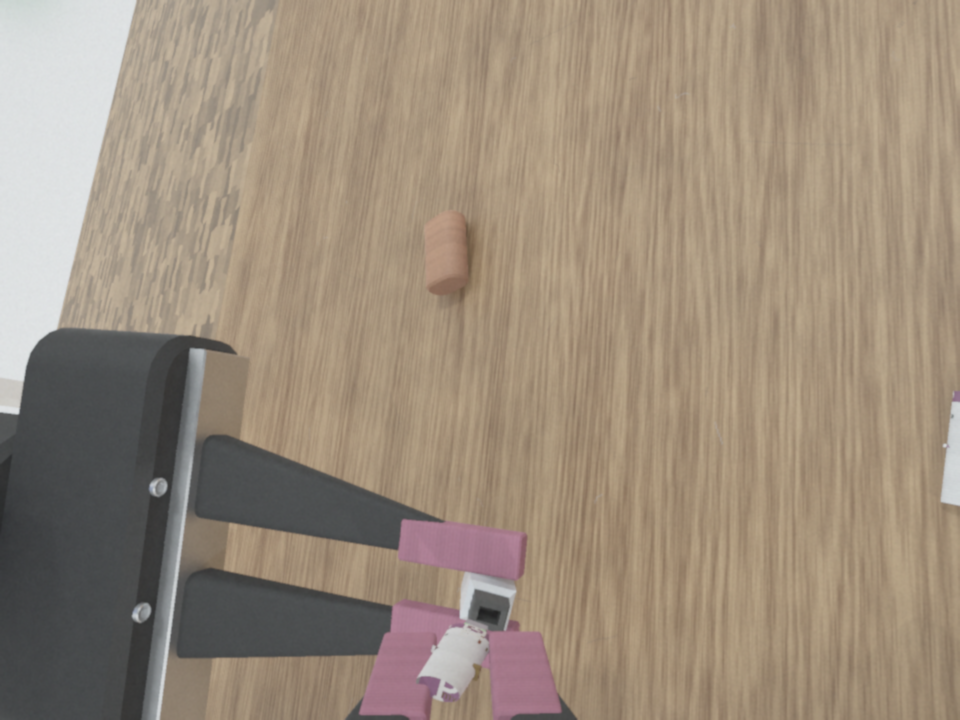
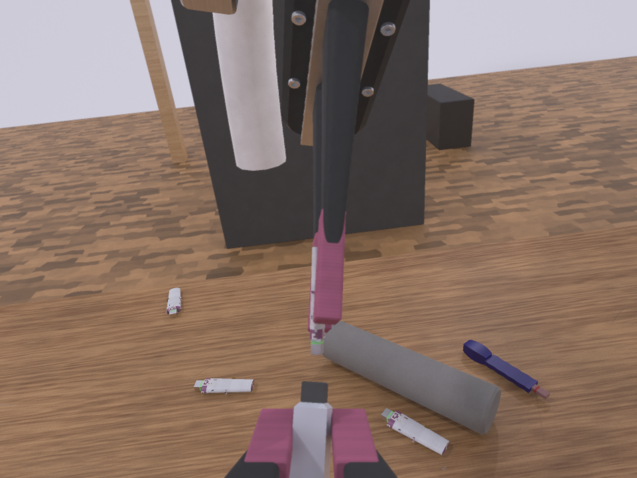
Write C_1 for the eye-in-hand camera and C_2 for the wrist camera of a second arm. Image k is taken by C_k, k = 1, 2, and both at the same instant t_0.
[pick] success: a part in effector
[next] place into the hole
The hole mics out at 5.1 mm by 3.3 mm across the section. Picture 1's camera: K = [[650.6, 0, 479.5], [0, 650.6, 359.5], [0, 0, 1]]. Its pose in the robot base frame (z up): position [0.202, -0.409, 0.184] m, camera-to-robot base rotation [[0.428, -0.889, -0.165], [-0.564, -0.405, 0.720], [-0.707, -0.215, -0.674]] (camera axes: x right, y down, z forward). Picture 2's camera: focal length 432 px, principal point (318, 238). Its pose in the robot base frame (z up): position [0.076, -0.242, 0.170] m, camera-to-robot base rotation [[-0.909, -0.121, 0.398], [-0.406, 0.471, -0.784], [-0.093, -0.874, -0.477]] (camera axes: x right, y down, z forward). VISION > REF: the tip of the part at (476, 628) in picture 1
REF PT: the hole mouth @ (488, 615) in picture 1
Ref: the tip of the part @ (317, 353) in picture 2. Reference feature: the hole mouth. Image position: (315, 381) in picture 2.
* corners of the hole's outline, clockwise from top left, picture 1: (480, 606), (501, 611), (497, 625), (476, 620)
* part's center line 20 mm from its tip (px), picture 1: (454, 662)
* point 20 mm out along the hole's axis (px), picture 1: (491, 652)
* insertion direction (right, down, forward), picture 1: [-0.01, 0.02, 1.00]
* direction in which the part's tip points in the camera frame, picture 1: [0.20, 0.09, 0.98]
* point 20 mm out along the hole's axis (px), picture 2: (319, 316)
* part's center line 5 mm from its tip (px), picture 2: (317, 337)
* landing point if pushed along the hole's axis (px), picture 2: (315, 381)
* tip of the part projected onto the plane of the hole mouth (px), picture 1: (475, 615)

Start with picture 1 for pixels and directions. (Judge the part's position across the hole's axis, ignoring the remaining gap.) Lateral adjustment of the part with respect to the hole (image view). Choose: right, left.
Right

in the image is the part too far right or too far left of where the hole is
too far left

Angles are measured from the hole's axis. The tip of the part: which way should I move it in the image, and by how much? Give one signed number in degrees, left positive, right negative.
12°

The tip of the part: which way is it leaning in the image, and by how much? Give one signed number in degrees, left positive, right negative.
-12°

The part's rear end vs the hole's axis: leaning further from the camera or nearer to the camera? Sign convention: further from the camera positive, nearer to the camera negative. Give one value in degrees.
-5

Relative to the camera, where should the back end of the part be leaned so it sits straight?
Away from the camera

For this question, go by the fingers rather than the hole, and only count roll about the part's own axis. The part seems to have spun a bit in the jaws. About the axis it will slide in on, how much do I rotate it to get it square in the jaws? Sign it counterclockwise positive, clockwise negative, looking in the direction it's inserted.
17°

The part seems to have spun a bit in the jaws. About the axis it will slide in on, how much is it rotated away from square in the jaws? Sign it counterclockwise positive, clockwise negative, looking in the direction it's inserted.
-17°

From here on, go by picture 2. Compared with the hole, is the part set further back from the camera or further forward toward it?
Further forward

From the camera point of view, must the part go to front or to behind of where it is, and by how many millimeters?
To behind, 3.1 mm
